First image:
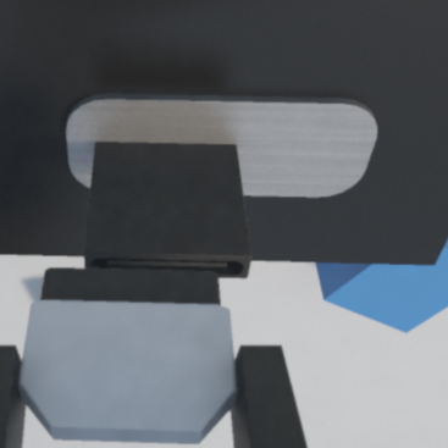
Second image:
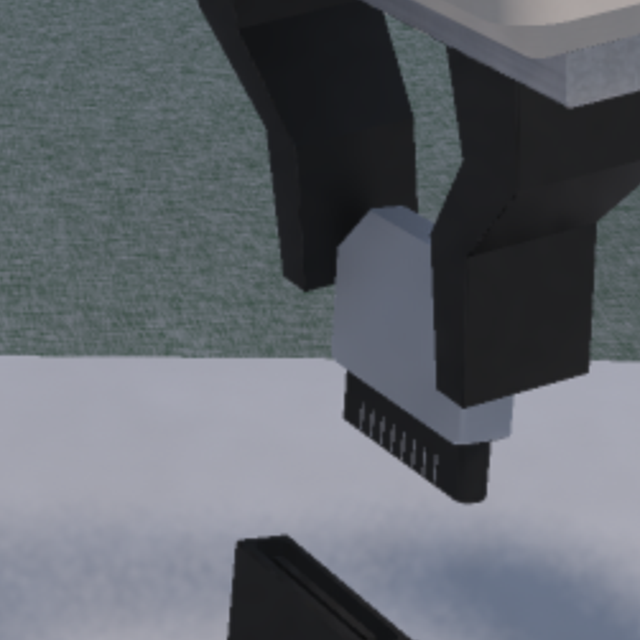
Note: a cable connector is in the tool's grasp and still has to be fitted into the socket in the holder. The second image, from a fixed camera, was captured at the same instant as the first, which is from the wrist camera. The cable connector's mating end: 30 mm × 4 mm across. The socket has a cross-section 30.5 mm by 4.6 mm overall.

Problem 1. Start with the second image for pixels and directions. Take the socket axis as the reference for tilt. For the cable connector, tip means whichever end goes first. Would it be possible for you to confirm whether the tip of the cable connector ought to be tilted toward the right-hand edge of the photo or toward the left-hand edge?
It ought to be tilted toward the left-hand edge.
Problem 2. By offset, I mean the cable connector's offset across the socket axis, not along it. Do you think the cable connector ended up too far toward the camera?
No
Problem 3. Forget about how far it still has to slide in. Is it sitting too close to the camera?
No
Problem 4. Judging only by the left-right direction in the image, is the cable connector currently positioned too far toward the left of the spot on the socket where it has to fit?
No
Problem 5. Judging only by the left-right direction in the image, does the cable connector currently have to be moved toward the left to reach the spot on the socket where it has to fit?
Yes
